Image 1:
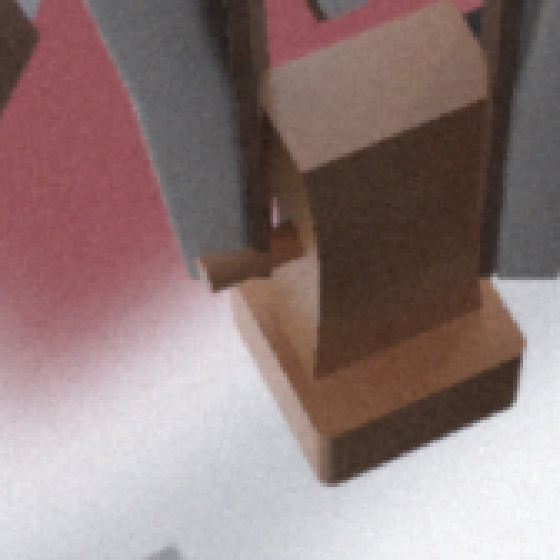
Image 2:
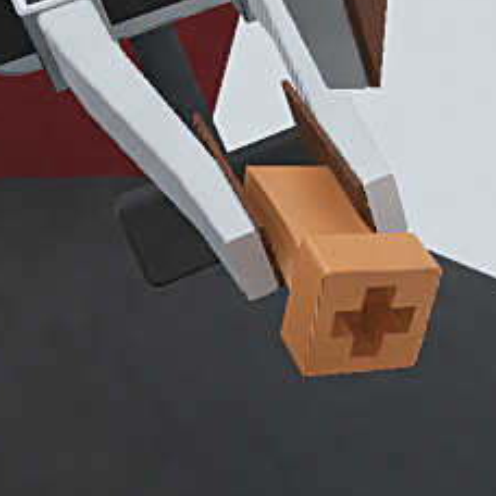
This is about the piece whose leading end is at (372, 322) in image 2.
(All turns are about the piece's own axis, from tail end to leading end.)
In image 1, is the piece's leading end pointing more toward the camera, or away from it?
away

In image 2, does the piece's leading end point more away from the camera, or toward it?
toward

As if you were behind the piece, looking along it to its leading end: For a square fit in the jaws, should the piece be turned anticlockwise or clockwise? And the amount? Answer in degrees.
26° clockwise

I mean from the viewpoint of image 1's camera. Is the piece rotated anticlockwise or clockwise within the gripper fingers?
anticlockwise

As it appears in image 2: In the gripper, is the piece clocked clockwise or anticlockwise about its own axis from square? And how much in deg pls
26° clockwise

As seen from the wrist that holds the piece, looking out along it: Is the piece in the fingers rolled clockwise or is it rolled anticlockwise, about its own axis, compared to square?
anticlockwise
